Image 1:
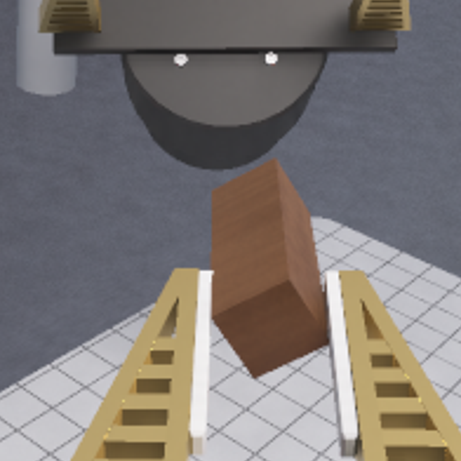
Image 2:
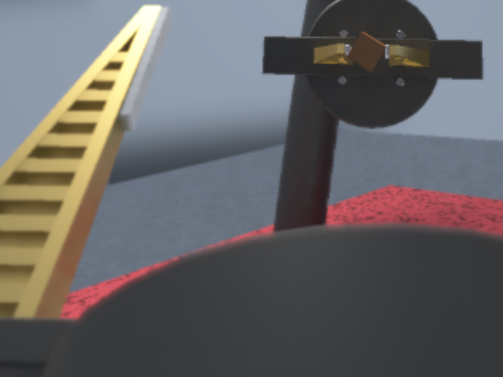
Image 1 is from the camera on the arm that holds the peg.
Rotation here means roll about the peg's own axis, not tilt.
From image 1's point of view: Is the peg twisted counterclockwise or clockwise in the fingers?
counterclockwise

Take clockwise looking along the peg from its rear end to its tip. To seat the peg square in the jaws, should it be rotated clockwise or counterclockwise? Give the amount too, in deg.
30° clockwise
